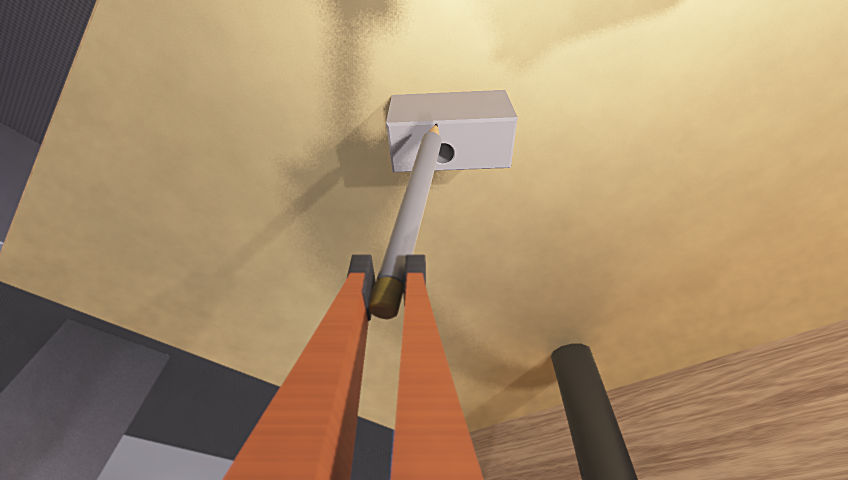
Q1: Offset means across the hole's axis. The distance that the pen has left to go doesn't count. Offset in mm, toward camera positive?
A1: 26.0 mm
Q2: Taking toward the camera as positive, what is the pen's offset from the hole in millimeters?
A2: 26.0 mm
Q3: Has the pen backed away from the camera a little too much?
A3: No
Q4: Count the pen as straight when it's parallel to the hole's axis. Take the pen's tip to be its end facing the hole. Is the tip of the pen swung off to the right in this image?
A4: Yes.
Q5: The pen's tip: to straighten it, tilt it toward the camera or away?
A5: Away, by 6°.
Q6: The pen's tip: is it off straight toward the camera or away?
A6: Toward, by 6°.
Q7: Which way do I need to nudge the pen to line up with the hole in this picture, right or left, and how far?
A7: Right, 2.9 mm
